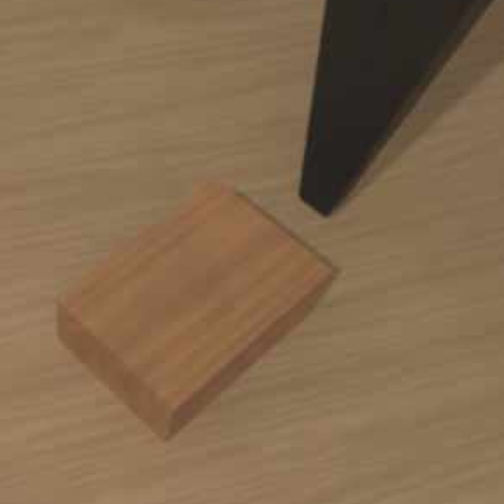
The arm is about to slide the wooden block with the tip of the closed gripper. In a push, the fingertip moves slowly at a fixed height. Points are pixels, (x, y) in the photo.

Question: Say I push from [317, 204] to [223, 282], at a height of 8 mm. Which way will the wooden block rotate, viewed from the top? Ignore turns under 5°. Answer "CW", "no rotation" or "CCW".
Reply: no rotation
